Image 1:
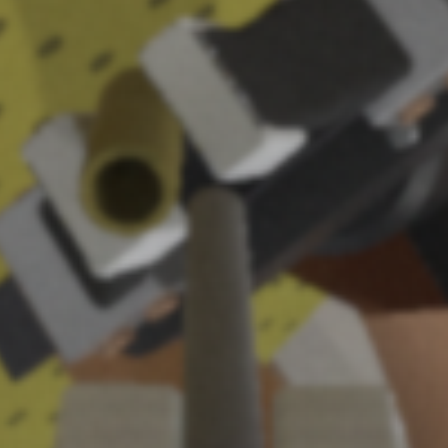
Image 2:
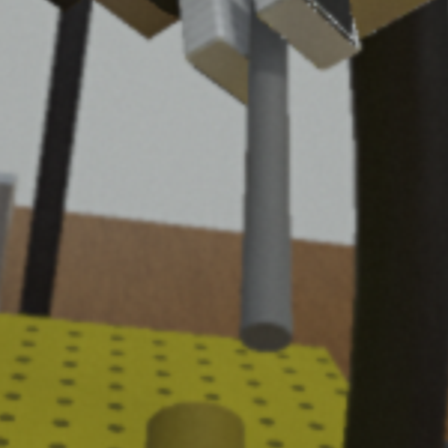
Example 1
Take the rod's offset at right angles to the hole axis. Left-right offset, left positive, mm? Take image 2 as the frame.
-7.7 mm

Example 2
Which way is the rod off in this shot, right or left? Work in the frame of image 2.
It's off to the right.

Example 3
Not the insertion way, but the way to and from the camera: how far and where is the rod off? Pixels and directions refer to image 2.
4.9 mm too close to the camera

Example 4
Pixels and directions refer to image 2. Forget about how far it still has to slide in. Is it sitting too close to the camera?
Yes

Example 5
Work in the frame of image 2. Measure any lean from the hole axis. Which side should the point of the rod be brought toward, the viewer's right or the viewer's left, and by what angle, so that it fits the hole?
The viewer's right, 3°

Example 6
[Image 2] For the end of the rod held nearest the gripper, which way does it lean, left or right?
right

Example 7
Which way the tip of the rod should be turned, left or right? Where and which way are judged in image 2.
It should be turned to the right.

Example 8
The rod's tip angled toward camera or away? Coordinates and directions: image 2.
toward

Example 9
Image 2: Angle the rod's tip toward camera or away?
away

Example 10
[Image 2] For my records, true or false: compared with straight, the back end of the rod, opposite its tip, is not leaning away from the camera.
False
